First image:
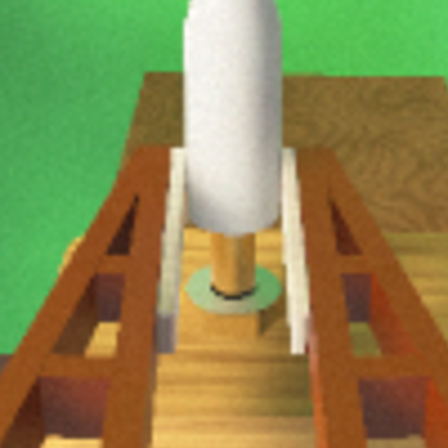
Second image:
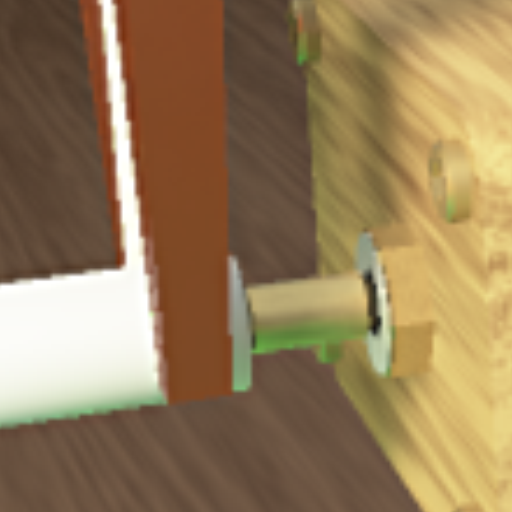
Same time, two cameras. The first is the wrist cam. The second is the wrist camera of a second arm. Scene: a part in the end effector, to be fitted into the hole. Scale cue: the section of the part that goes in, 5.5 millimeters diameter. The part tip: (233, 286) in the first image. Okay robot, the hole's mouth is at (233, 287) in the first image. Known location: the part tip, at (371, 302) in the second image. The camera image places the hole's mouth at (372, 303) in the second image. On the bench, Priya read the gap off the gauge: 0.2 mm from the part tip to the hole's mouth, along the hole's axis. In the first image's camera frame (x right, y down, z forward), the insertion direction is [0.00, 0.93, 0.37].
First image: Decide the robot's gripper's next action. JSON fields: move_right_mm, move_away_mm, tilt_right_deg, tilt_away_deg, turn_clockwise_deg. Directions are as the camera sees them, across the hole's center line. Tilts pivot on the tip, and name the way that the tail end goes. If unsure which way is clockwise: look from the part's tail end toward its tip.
{"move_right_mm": 0.0, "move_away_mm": 0.1, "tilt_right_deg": 0, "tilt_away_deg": 0, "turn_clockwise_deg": 0}

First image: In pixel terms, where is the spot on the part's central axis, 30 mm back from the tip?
(233, 65)

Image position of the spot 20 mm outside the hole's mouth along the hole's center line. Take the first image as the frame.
(233, 145)

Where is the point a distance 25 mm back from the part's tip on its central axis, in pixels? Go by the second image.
(63, 346)

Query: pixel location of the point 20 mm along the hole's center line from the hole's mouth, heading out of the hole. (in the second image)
(128, 338)

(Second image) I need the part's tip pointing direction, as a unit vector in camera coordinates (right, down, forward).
[0.94, -0.11, 0.33]

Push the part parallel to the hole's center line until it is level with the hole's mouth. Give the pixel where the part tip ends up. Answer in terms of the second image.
(372, 302)

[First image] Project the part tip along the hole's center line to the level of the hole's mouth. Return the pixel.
(233, 287)
